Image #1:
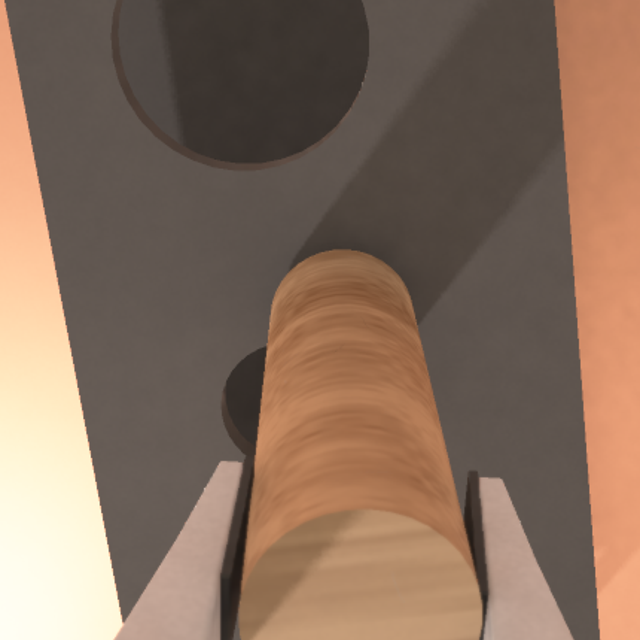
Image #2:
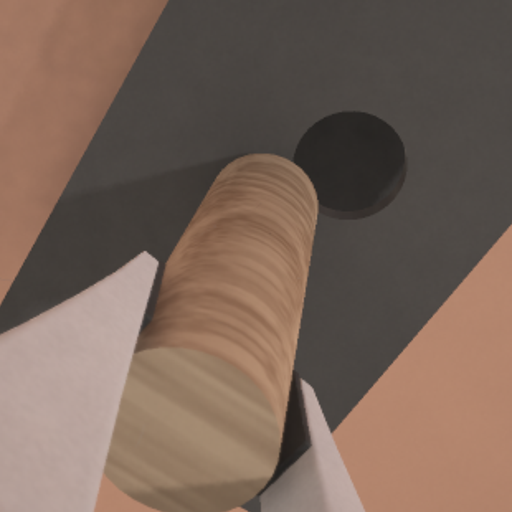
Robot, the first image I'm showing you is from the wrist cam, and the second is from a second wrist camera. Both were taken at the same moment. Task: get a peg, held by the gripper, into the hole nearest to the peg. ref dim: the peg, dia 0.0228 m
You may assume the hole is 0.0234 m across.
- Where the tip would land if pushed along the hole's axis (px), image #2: (264, 201)
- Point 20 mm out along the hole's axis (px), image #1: (279, 463)
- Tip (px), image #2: (263, 206)
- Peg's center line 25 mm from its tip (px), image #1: (345, 379)
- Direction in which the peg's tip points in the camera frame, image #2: [0.15, -0.38, 0.91]
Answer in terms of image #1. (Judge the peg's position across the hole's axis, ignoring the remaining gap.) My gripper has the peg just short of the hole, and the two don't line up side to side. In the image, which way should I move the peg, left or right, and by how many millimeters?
Left, 5.8 mm
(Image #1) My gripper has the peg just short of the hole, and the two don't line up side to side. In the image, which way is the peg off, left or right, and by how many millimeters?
Right, 5.8 mm
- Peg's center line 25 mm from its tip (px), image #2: (247, 250)
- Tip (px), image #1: (342, 318)
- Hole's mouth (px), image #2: (349, 167)
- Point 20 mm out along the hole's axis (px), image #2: (353, 200)
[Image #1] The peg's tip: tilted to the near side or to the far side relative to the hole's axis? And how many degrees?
1° to the far side
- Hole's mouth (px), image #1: (291, 408)
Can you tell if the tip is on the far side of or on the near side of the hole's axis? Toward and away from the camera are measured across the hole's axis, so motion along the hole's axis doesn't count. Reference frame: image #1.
Near side
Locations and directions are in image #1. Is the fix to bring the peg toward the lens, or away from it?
Away from the lens, 18.3 mm.
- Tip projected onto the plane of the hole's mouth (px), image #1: (342, 311)
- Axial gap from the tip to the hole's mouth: 3.2 mm
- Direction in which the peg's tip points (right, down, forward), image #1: [-0.03, -0.26, 0.96]
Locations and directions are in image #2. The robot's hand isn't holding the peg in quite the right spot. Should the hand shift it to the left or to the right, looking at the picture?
It should shift it to the right.
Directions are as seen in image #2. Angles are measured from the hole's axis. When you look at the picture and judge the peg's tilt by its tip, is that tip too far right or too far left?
The tip is too far right.
